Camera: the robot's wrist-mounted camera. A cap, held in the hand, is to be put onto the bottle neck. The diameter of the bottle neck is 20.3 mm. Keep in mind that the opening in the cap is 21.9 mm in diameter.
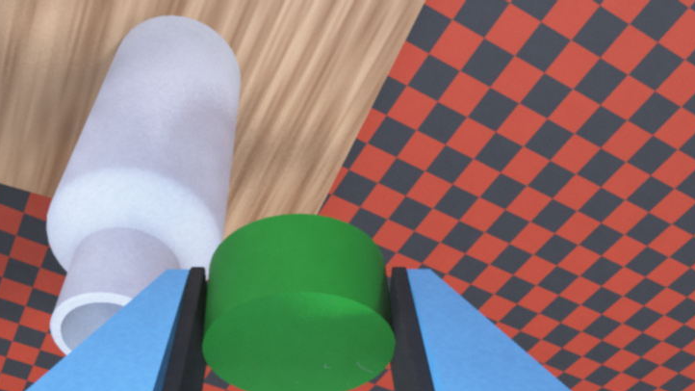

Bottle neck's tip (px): (109, 336)
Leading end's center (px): (297, 274)
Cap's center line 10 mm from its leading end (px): (298, 333)
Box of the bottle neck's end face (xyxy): [51, 296, 166, 372]
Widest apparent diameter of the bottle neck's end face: 116 px
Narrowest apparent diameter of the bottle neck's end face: 75 px
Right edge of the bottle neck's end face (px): (166, 343)
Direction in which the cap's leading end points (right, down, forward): [-0.02, -0.77, 0.63]
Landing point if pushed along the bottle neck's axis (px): (296, 229)
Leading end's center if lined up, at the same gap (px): (97, 381)
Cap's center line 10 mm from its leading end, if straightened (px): (298, 325)

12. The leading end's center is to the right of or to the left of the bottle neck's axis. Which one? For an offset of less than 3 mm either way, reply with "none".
Right

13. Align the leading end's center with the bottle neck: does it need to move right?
No

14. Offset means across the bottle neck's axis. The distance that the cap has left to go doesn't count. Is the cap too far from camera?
No

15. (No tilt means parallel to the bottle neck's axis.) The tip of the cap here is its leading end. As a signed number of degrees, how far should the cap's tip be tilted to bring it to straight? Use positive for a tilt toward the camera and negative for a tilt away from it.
-8°

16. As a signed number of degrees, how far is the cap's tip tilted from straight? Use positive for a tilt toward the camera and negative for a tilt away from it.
+8°
